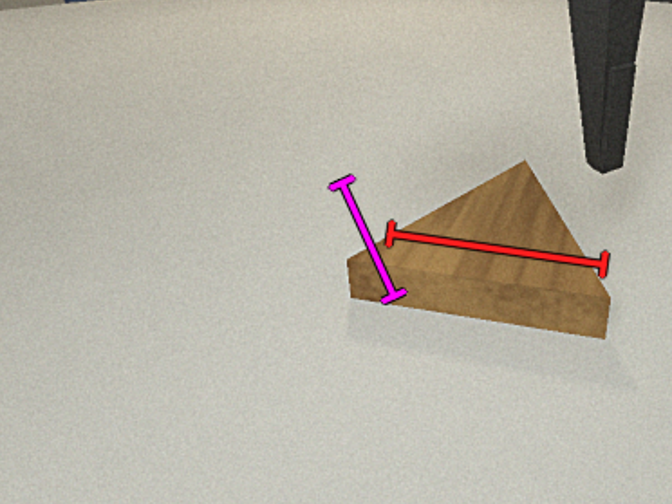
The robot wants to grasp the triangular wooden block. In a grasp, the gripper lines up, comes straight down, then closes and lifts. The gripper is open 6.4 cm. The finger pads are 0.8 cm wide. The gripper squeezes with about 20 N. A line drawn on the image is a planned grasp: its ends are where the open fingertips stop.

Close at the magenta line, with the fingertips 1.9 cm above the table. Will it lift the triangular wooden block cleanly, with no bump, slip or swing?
No
